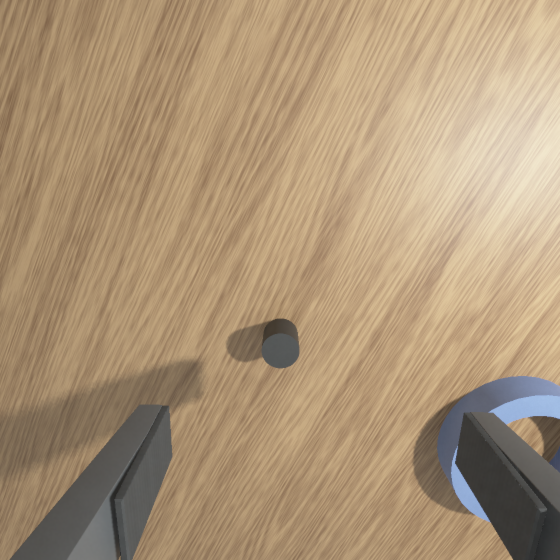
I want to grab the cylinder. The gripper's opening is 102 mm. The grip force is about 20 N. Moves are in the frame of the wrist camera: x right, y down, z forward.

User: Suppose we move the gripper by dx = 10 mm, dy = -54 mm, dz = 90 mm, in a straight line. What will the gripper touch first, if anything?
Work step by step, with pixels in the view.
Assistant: Path of the gripper's tip: (315, 434) to (317, 281)
Height above the table: 122 mm to 21 mm
Nothing is in the way.
Answer: Nothing
